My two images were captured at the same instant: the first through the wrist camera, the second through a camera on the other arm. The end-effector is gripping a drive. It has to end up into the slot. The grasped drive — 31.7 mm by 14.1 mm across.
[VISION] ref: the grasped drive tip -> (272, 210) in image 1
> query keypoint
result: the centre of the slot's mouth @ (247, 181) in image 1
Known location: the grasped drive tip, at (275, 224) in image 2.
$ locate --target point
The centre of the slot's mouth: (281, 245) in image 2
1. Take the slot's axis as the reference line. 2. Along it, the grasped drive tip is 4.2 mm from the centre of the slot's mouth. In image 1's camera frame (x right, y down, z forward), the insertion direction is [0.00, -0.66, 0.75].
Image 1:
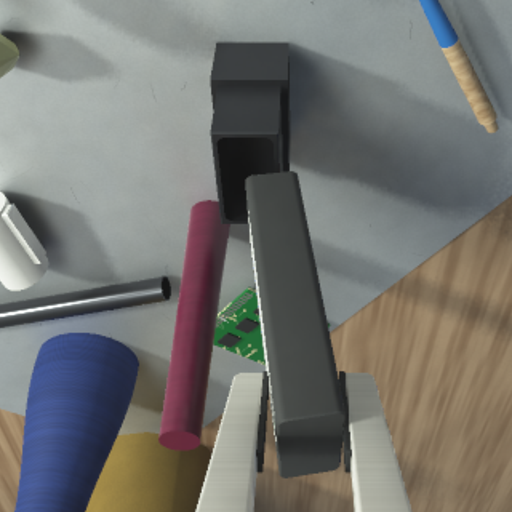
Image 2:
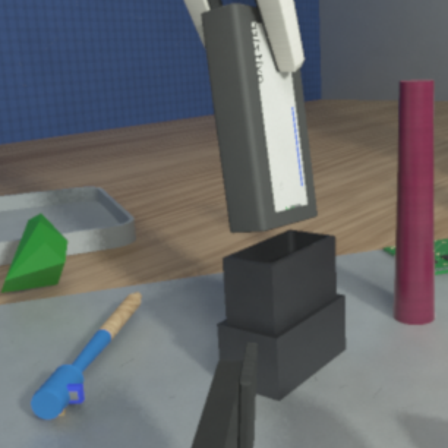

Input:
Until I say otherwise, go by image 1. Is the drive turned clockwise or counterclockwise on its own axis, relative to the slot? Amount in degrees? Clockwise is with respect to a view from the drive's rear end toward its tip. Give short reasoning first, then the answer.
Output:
Across its tip, its midline runs from (247, 213) to (297, 207)
Matched to the slot, that would run from (247, 213) to (297, 207)
So it's rolled about 0°
Final answer: 0°
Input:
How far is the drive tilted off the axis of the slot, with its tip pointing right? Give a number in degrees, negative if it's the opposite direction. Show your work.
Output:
Tip at (272, 210)
50 mm back along its center line: (299, 376)
If it were straight, that would be at (265, 371)
The difference has a component of 35.1 px right
At about 4.36 px/mm, that's 35.1 / 4.36 = 8.1 mm
Its rear end leans asin(8.1 / 50) = 9° that way, so its tip points left
Final answer: -9
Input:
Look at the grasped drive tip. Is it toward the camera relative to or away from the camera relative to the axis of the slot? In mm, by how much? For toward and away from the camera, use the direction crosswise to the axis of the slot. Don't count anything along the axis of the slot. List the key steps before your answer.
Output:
Image 1: tip at (272, 210), slot at (247, 181)
Image 2: tip at (275, 224), slot at (281, 245)
Let g be the gap along the axis, d the offset away from image 1's camera, and s the offset to the right in image 1
s ≈ 7.5 mm
In image 1 it looks 7.5 mm out along the axis: 0.7 g + 0.71 d - 0.02 s = 7.5
In image 2 it looks 6.8 mm out along the axis: 0.96 g + 0.22 d + 0.18 s = 6.8
Solving: g = 4.1 mm, d = 6.7 mm
Final answer: Away, 6.7 mm
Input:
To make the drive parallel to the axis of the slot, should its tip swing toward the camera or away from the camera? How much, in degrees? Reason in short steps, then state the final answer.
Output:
If it were straight, the drive would be seen about 47° from end-on
It's seen about 51° from end-on
Its rear end leans 51 - 47 = 4° away from the camera, so its tip points toward the camera
Final answer: Away, 4°
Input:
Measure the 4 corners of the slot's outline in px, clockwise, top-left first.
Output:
(216, 137), (273, 137), (276, 221), (225, 221)
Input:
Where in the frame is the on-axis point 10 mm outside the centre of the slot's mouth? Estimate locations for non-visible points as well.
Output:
(245, 207)
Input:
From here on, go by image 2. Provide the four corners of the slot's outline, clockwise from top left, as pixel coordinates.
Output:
(229, 256), (290, 230), (329, 235), (270, 263)
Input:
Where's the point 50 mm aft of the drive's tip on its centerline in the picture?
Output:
(255, 66)
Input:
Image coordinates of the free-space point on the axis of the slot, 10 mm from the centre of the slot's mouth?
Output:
(280, 214)
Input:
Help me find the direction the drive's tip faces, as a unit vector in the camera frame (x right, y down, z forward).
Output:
[0.12, 0.99, 0.10]
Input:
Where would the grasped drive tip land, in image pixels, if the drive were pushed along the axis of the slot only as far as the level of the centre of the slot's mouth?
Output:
(276, 237)
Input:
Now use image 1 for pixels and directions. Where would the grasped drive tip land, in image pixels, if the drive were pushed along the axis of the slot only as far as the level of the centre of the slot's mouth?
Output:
(273, 199)
